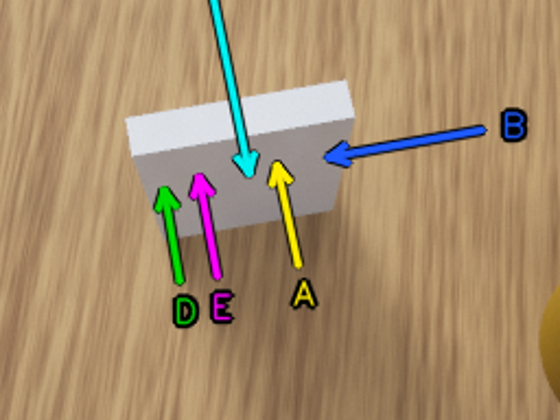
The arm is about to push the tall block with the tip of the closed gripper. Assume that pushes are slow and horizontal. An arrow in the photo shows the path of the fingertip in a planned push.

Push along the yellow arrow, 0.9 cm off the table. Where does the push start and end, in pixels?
From [298, 265] to [277, 165]

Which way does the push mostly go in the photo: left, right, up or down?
up

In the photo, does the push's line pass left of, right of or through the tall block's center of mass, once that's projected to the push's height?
Right of it

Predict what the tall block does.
It slides, and turns counterclockwise by about 25° (seen from above).
